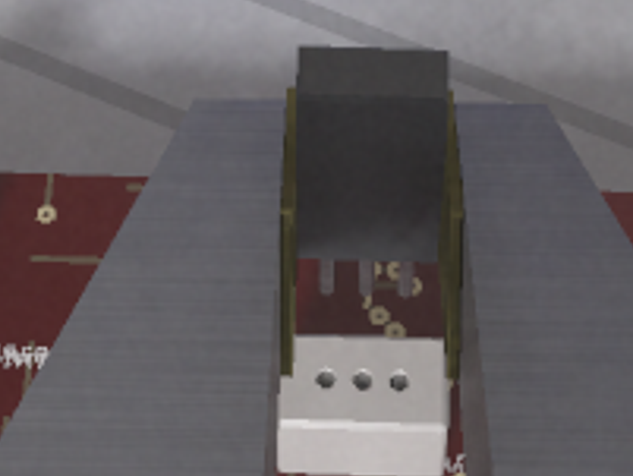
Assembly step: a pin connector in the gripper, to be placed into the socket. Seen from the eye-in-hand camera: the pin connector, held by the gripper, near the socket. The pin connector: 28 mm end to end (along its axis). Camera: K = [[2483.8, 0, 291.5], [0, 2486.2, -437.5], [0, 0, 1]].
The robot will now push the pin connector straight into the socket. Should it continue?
Yes. It's lined up and straight, so guide it straight in.
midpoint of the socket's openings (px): (362, 379)
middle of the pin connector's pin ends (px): (366, 289)
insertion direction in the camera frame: [0.01, 0.66, 0.75]
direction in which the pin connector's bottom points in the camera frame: [0.01, 0.66, 0.75]
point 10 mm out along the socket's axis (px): (364, 316)
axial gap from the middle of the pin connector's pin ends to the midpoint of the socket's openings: 1.41 cm
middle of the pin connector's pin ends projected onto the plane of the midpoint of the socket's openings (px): (363, 379)
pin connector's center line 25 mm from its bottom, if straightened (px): (372, 95)
